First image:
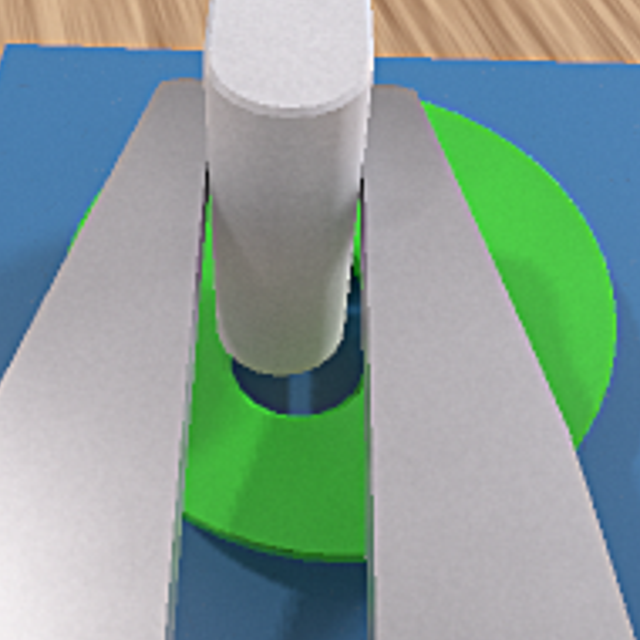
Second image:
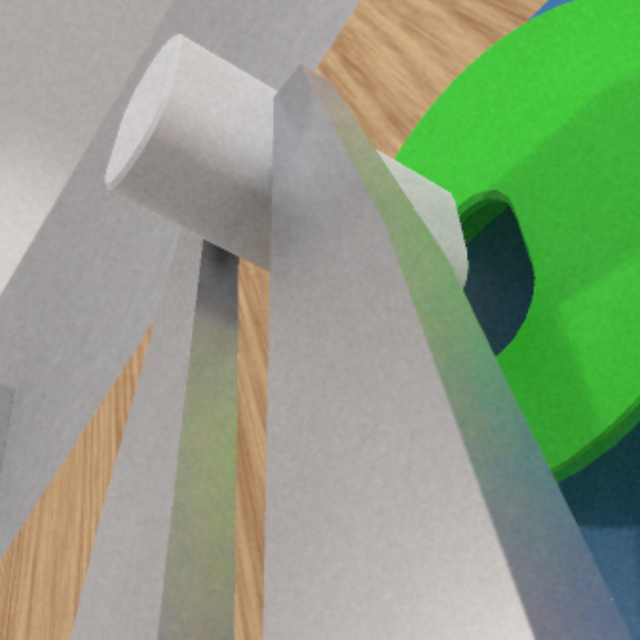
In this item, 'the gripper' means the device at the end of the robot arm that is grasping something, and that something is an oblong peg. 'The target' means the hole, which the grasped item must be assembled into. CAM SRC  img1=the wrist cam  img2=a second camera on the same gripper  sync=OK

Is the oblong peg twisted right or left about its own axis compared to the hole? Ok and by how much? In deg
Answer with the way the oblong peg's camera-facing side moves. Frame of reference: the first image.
0°
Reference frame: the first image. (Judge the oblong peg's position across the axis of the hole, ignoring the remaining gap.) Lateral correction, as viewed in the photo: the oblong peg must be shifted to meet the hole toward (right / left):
Right
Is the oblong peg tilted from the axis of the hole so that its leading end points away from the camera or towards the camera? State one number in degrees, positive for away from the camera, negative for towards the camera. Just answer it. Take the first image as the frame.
-2
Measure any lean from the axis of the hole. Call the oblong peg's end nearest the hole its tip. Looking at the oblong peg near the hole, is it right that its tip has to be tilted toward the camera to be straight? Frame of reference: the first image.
No
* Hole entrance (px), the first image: (298, 320)
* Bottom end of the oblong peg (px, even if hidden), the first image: (281, 290)
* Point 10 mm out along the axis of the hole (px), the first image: (300, 285)
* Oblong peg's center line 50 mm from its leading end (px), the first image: (289, 37)
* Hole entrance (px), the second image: (474, 274)
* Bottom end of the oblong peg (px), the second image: (426, 263)
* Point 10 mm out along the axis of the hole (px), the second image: (427, 249)
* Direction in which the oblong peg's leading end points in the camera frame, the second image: [0.83, 0.47, 0.30]
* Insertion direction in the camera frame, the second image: [0.83, 0.45, 0.32]
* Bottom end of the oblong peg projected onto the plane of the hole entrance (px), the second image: (463, 282)
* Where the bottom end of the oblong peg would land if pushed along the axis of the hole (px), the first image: (280, 317)
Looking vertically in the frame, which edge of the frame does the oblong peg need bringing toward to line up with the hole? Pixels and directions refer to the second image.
The top edge
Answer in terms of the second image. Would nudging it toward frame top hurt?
No
